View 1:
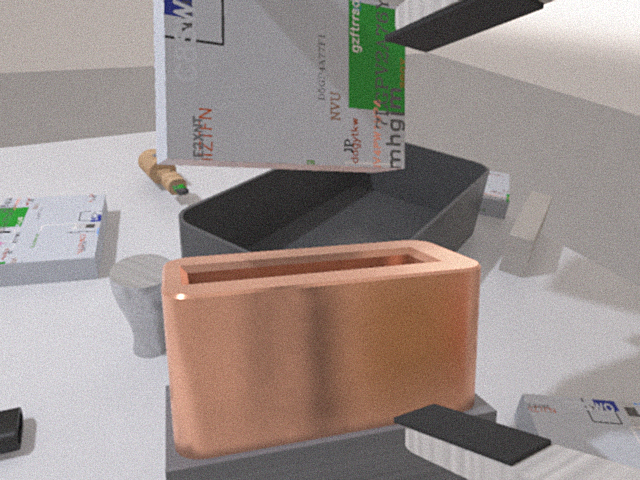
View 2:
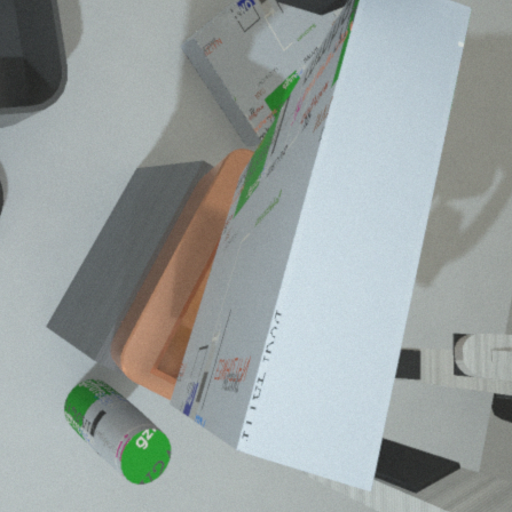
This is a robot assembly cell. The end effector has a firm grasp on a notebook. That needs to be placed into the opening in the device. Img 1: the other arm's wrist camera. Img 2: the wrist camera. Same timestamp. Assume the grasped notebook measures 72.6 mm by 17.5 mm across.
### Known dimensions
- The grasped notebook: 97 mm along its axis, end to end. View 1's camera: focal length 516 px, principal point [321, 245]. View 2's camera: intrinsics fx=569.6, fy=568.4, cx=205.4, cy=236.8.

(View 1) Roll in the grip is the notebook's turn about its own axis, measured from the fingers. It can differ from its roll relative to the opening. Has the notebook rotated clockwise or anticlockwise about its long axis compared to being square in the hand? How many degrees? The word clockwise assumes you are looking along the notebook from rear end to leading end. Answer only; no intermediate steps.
clockwise, 21 degrees
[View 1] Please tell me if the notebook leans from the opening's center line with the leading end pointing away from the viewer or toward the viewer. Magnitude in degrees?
toward, 8 degrees
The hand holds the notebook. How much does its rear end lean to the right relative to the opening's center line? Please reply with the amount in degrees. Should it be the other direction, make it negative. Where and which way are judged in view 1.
1
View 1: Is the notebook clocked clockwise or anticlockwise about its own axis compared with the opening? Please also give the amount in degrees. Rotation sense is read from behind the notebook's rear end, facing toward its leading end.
anticlockwise, 9 degrees
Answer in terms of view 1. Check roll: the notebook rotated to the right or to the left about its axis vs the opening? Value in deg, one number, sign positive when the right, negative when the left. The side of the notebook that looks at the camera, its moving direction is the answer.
9
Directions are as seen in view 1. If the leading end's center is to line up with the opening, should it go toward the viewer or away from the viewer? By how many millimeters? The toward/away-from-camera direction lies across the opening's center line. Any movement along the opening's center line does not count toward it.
toward, 3.4 mm
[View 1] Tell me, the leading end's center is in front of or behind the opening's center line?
behind
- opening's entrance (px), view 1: [311, 263]
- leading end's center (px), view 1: [287, 166]
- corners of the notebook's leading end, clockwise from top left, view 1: [156, 164], [167, 158], [404, 168], [375, 172]
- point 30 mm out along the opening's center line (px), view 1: [309, 164]
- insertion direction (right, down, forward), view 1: [0.02, 0.98, 0.21]
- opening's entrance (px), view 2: [228, 287]
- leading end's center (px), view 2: [233, 292]
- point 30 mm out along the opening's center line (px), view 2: [256, 284]
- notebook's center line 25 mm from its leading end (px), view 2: [252, 280]
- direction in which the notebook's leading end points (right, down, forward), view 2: [-0.14, 0.23, 0.96]
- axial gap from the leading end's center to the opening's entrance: 29.2 mm
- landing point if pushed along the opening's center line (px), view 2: [210, 294]
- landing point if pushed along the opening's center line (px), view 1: [289, 261]
